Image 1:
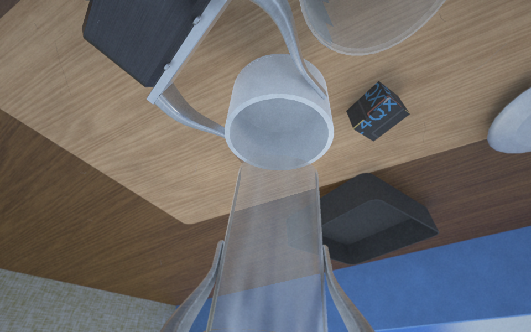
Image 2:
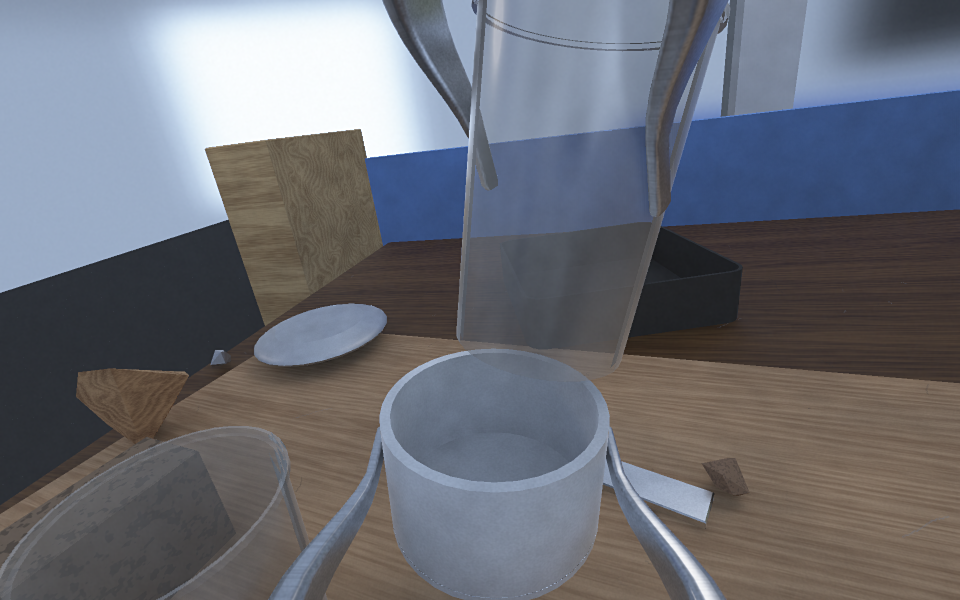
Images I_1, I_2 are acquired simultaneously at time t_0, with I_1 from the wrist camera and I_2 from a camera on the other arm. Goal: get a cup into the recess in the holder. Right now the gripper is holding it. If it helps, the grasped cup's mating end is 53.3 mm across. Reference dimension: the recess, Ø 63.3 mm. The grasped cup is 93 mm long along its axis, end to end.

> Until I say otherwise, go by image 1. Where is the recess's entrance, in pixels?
x=278, y=138

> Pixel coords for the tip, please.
x=278, y=175

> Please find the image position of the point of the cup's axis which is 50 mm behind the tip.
x=272, y=252

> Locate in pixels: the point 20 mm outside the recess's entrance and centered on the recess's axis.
x=277, y=163

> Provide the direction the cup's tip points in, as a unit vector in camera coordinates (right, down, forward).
[0.09, -0.87, 0.48]

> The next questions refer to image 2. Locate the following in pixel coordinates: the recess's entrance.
x=493, y=403

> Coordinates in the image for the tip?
x=537, y=339

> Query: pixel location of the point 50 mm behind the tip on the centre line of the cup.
x=564, y=183

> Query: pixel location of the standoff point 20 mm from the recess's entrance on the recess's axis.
x=493, y=347

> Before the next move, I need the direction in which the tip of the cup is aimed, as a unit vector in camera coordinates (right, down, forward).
[-0.12, 0.94, 0.33]

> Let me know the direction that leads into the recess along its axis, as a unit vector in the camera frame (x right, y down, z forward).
[0.02, 0.92, 0.39]

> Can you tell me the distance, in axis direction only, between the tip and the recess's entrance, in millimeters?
14.4 mm

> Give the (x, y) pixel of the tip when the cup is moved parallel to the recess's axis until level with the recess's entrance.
x=536, y=377

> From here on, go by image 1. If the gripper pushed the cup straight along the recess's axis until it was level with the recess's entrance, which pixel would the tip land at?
x=278, y=158

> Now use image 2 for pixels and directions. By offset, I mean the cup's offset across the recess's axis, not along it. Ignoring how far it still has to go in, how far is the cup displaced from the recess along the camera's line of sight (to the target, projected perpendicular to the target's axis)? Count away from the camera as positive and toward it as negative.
+15.5 mm

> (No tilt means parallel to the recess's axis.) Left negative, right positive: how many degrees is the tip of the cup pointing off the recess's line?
-7°

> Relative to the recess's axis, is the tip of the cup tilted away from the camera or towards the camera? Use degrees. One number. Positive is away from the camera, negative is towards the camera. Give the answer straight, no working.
-4

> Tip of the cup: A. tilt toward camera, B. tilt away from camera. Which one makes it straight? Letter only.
B
